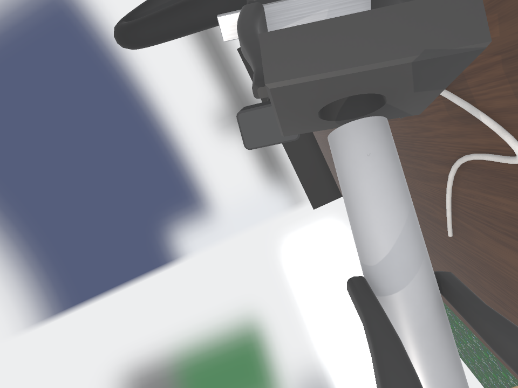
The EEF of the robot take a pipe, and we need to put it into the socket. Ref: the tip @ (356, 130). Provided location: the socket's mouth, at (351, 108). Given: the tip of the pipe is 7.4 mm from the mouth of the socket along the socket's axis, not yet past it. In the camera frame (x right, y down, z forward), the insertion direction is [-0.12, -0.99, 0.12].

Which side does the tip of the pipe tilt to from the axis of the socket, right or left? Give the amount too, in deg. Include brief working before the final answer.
Tip at (356, 130)
50 mm back along its center line: (397, 272)
If it were straight, that would be at (379, 273)
The difference has a component of 17.0 px right
At about 3.26 px/mm, that's 17.0 / 3.26 = 5.2 mm
Its rear end leans asin(5.2 / 50) = 6° that way, so its tip points left
Answer: Left, 6°

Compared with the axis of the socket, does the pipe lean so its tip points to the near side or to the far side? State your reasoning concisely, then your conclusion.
If it were straight, the pipe would be seen about 75° from end-on
It's seen about 72° from end-on
Its rear end leans 75 - 72 = 3° to the near side, so its tip points to the far side
Answer: Far side

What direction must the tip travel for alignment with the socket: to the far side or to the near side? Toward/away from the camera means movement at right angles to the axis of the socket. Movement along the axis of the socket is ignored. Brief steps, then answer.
Tip at (356, 130), socket at (351, 108)
Gap along the axis ≈ 7.4 mm
Pushed straight in, it lands at (353, 110)
Its miss has a component of 2.0 px to the far side
Scale that way ≈ 0.94 px/mm
Offset = 2.0 / 0.94 = 2.1 mm
Answer: Near side
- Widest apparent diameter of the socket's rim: 71 px
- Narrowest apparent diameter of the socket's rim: 22 px
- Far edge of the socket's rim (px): (353, 118)
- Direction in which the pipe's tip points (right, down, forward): [-0.20, -0.96, 0.19]
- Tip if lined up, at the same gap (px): (354, 128)
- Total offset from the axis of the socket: 2.2 mm
